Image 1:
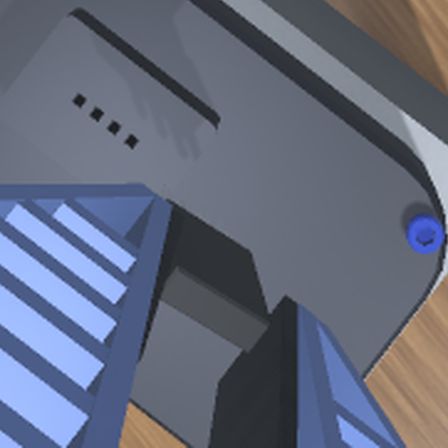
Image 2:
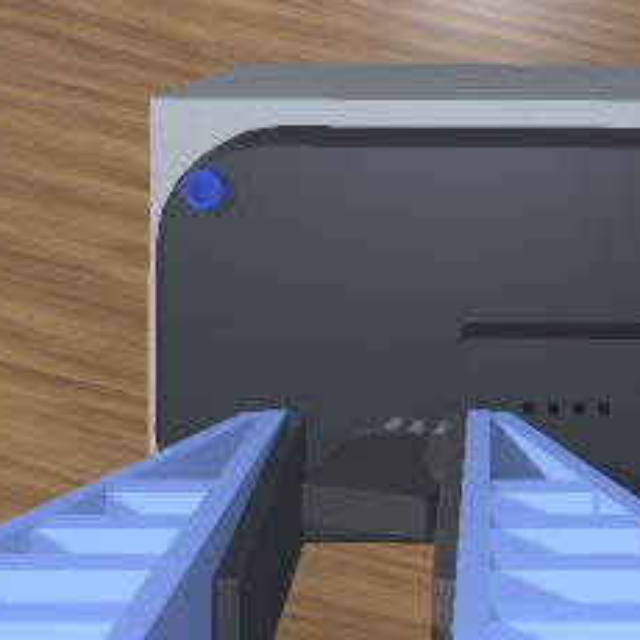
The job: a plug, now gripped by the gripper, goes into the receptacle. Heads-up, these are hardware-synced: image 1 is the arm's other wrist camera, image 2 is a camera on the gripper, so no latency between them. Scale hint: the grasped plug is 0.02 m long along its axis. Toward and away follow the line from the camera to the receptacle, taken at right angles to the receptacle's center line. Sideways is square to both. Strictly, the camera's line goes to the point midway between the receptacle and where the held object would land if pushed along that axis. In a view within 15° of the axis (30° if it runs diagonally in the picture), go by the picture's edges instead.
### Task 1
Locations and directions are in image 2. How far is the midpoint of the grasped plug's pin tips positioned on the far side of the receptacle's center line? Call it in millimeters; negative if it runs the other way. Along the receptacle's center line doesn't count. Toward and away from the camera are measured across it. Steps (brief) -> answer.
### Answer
Image 2: tip at (433, 424), receptacle at (567, 409)
Image 1: tip at (193, 207), receptacle at (105, 120)
Let g be the gap along the axis, d the offset away from image 2's camera, and s the offset to the right in image 2
s ≈ -13.5 mm
In image 2 it looks -0.7 mm out along the axis: 0.35 g + 0.93 d + 0.14 s = -0.7
In image 1 it looks 2.1 mm out along the axis: 0.3 g - 0.95 d - 0.01 s = 2.1
Solving: g = 4.8 mm, d = -0.5 mm
Answer: -0.5
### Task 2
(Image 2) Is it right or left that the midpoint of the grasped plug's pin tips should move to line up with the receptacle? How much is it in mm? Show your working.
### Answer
Tip at (433, 424), receptacle at (567, 409)
Gap along the axis ≈ 4.7 mm
Pushed straight in, it lands at (435, 407)
Its miss has a component of 131.9 px left
Scale that way ≈ 9.75 px/mm
Offset = 131.9 / 9.75 = 13.5 mm
Answer: 13.5 mm right
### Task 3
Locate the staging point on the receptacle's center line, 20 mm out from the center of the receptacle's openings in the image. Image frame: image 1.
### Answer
(67, 174)
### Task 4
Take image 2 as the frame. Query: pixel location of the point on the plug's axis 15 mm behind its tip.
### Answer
(382, 488)
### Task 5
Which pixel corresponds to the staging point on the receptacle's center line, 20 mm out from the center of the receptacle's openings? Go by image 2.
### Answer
(582, 495)
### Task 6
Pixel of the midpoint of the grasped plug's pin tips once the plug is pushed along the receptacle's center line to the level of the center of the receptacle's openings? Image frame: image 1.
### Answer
(197, 194)
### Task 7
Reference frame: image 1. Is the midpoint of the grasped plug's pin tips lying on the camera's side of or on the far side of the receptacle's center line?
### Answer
Far side
